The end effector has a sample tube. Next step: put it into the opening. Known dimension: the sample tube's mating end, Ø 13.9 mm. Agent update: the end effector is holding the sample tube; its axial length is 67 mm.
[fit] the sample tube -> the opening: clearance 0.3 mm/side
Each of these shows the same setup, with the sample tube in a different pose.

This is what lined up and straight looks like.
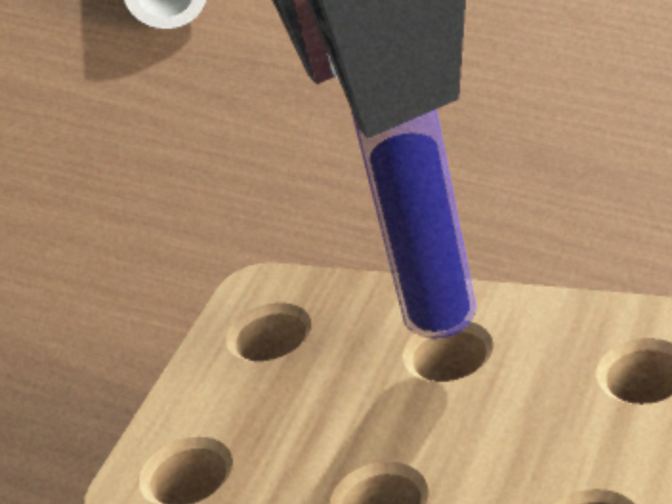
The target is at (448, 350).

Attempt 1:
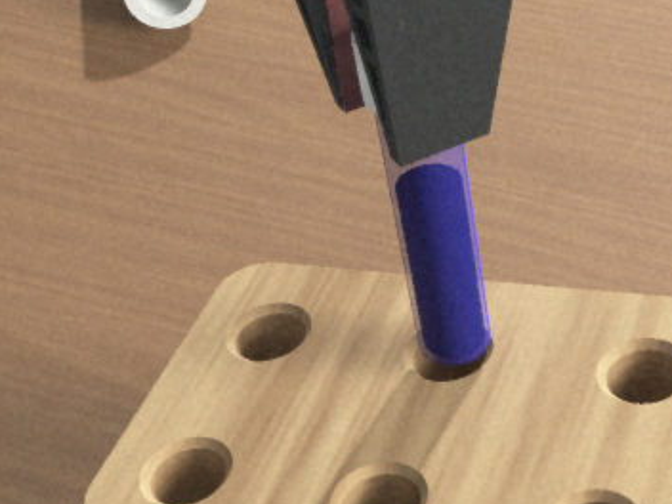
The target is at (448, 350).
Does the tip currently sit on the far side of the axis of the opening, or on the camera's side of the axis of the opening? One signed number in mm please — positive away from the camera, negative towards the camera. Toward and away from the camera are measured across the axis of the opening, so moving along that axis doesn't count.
-0.9
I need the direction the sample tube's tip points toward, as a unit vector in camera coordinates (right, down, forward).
[0.12, 0.73, 0.67]

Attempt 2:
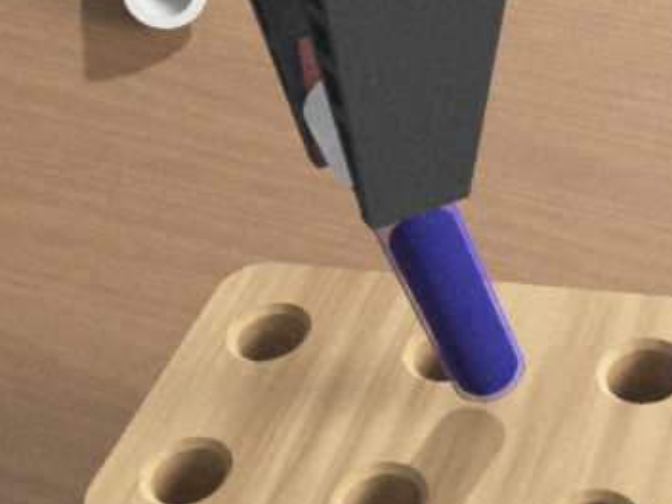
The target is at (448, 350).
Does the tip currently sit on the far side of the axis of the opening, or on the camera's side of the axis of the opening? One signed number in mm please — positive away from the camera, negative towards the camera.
-15.1
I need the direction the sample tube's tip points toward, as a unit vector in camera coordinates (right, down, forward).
[0.31, 0.62, 0.72]

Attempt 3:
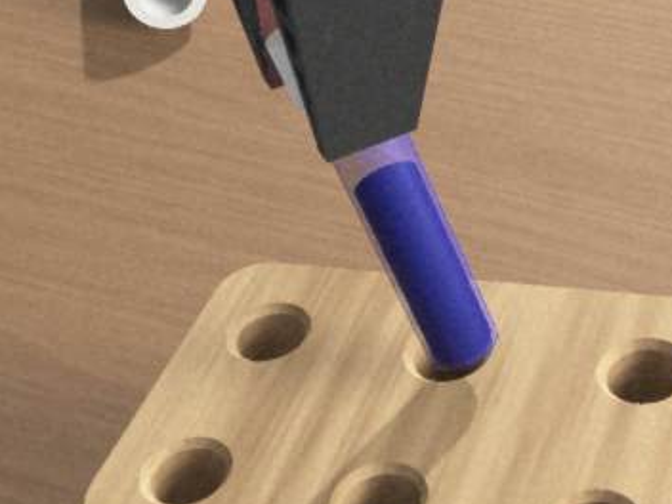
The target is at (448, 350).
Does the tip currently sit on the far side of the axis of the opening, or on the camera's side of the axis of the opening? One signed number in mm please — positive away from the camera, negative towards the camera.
-7.2
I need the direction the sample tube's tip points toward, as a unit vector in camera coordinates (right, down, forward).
[0.37, 0.78, 0.50]
